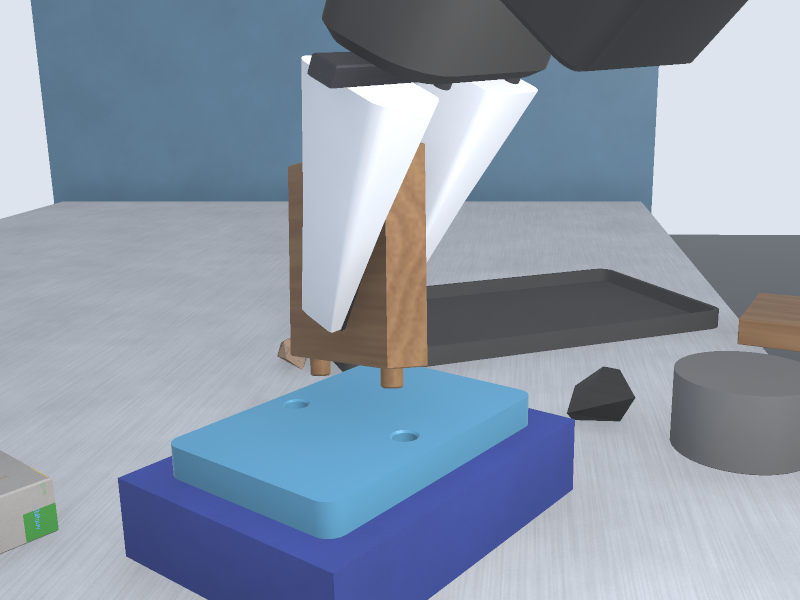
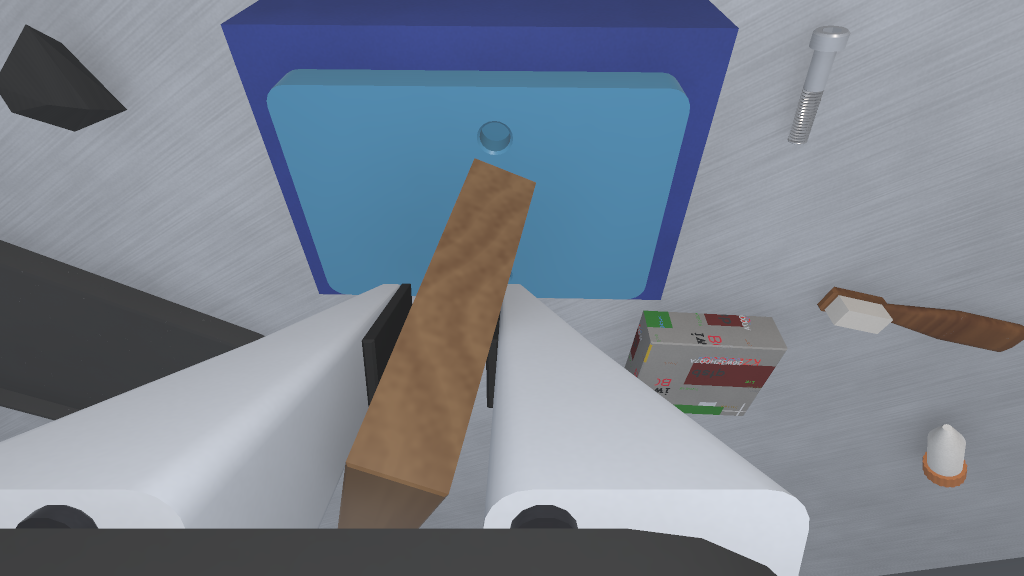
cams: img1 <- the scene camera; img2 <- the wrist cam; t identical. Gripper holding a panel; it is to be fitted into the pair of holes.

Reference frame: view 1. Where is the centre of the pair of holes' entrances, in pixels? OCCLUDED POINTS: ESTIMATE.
(347, 419)
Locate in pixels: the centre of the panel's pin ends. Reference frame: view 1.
(353, 381)
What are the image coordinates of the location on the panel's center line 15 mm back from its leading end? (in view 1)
(353, 335)
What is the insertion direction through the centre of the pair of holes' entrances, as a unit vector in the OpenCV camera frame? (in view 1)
[0.02, 0.97, 0.25]
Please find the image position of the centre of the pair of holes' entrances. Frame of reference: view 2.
(496, 214)
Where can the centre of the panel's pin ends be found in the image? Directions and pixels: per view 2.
(477, 241)
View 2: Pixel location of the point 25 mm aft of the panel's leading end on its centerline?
(451, 313)
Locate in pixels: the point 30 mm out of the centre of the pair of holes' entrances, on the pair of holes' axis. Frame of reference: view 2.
(491, 283)
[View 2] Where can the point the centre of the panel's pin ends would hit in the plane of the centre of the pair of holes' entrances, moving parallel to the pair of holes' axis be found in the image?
(480, 217)
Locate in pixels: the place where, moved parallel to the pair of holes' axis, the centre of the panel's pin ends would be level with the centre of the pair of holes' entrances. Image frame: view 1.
(354, 413)
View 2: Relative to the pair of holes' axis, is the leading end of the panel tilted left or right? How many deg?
10 degrees right
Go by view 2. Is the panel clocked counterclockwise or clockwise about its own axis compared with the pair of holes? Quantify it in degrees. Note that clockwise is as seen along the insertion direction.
19 degrees clockwise
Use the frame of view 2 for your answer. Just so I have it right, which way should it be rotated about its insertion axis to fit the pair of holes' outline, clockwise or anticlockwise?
Anticlockwise
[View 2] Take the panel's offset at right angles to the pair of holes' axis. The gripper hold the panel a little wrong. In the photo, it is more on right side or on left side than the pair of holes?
Left side
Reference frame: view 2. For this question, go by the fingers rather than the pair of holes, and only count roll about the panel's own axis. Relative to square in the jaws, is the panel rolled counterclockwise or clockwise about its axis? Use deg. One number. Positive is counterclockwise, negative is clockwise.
-18
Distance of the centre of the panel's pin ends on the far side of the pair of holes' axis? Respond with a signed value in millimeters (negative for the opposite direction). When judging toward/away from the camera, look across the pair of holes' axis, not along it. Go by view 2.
1.7
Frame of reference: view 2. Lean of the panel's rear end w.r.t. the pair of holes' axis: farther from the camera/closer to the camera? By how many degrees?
9 degrees farther
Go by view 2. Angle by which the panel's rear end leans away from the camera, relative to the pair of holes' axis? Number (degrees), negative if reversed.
9
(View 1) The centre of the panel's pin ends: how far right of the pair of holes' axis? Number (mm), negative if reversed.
2.4
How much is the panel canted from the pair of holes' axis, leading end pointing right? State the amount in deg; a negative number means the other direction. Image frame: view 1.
-1
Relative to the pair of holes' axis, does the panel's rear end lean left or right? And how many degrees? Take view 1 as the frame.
1 degree right
